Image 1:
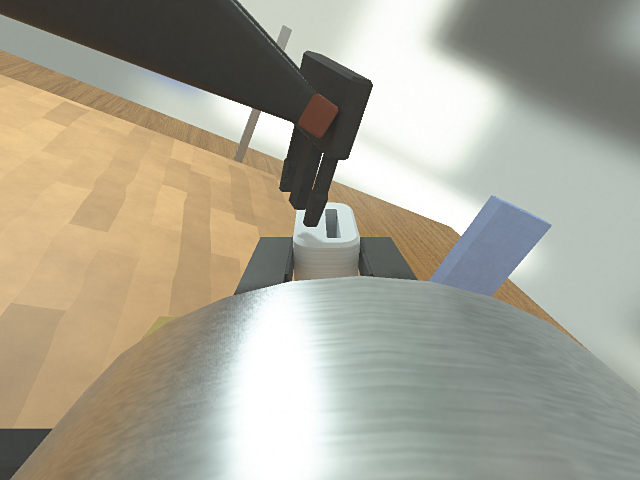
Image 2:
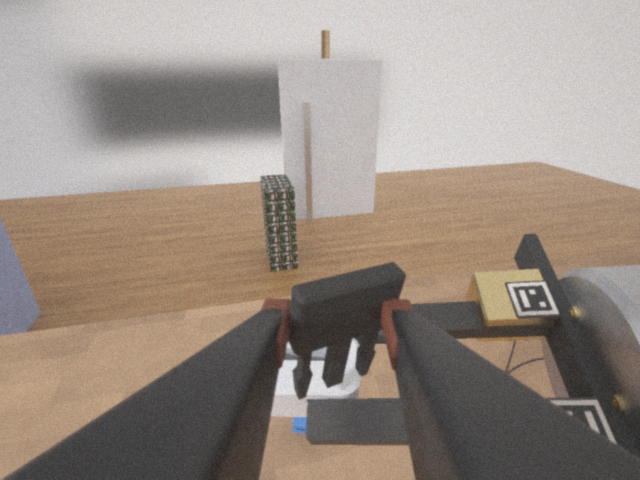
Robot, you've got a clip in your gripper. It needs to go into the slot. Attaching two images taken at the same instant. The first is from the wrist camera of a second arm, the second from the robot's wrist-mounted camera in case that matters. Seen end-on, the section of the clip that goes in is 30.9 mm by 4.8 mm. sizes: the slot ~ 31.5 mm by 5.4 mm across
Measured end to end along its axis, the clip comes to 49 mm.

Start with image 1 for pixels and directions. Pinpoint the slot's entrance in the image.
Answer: [332, 222]
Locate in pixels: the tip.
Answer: [296, 206]
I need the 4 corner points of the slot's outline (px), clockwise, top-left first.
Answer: [324, 209], [336, 209], [341, 238], [326, 238]
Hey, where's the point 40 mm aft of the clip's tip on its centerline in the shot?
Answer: [327, 96]
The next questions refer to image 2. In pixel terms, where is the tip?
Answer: [331, 381]
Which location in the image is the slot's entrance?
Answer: [310, 354]
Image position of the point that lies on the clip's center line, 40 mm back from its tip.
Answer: [347, 302]
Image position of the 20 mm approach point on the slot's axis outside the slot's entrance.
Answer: [306, 333]
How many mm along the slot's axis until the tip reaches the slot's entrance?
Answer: 10.2 mm
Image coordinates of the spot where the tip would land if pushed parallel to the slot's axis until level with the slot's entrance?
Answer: [332, 389]
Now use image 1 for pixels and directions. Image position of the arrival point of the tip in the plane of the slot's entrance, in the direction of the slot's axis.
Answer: [297, 231]
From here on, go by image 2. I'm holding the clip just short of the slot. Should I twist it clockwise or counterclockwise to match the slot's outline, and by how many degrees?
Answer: Clockwise, 26.2 degrees.
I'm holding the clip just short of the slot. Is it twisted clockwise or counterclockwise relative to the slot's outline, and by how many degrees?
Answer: Counterclockwise, 26.2 degrees.
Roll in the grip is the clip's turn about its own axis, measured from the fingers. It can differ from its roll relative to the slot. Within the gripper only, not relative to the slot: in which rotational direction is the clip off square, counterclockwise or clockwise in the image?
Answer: Counterclockwise
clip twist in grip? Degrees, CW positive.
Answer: -27.2°
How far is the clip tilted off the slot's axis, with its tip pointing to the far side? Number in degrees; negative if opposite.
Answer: -14.7
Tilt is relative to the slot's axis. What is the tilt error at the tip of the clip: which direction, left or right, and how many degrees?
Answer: Left, 9.2°
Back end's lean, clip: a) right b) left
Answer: a
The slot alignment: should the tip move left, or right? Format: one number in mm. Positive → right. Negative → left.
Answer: -7.3
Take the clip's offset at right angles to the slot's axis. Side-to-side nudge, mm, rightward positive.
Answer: -7.3 mm
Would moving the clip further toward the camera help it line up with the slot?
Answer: No
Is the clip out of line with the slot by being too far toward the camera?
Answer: Yes
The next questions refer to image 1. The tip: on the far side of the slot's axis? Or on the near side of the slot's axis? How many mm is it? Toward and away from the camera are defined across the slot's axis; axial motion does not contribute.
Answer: near side, 9.1 mm
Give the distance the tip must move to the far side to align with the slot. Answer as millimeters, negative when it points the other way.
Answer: 9.1
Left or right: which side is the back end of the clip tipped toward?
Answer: Right
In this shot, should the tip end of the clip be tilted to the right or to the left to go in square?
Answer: It should be tilted to the right.
